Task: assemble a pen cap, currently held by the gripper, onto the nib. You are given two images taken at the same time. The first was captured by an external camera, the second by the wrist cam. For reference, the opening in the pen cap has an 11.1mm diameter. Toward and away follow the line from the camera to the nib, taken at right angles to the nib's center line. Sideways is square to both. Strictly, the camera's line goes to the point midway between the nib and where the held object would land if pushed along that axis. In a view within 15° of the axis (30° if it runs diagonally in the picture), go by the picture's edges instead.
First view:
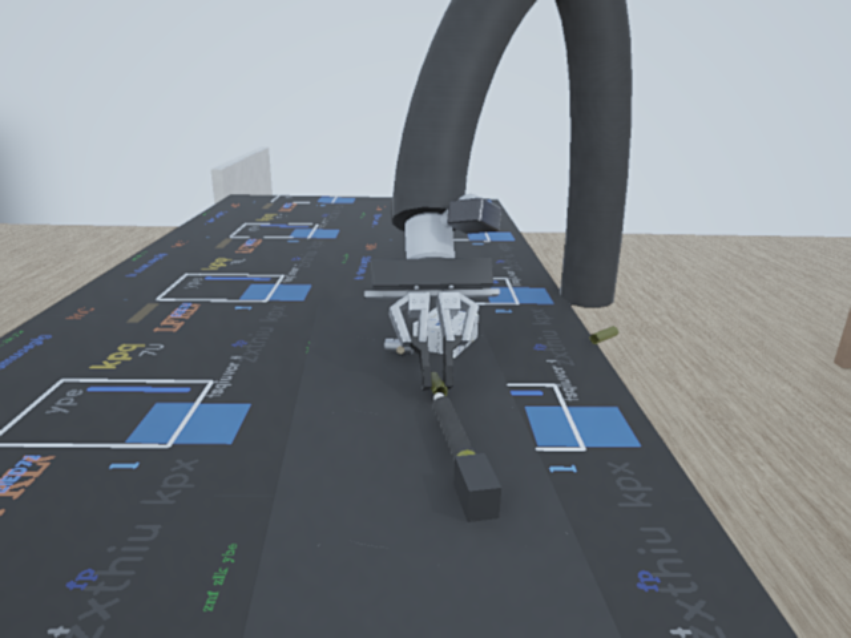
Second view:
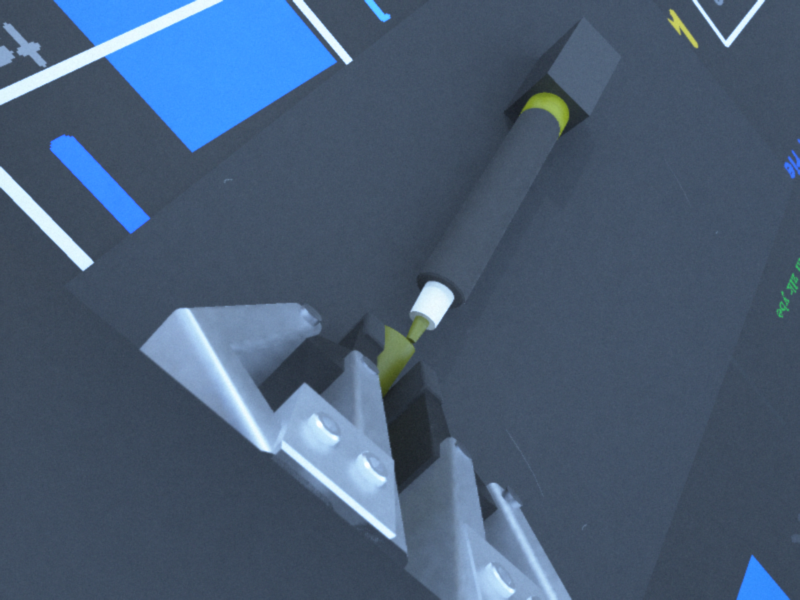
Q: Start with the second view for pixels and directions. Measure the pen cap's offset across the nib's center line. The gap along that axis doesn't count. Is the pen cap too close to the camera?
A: Yes.
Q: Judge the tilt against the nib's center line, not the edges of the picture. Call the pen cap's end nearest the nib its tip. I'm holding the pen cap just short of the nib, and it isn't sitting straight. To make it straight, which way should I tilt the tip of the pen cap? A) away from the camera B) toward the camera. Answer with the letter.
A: A
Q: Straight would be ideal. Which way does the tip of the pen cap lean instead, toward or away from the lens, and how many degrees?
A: Toward the lens, 8°
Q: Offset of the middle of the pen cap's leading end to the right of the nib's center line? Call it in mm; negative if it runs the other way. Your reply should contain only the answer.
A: -3.9
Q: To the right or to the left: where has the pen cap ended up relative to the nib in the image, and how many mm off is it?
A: To the left, 3.9 mm
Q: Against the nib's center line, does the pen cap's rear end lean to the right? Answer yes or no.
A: No
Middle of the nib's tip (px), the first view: (436,393)
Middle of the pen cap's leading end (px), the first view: (440,392)
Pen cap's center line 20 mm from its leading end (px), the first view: (436,384)
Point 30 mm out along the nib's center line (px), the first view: (430,378)
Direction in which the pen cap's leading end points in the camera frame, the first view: [0.18, 0.23, -0.96]
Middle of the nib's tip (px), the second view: (410,340)
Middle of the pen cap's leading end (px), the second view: (396,338)
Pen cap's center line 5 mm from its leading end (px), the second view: (386,351)
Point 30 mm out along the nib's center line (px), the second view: (357,428)
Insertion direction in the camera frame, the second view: [0.49, -0.75, 0.44]
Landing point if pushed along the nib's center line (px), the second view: (399,332)
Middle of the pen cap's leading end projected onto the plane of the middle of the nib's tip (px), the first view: (441,393)
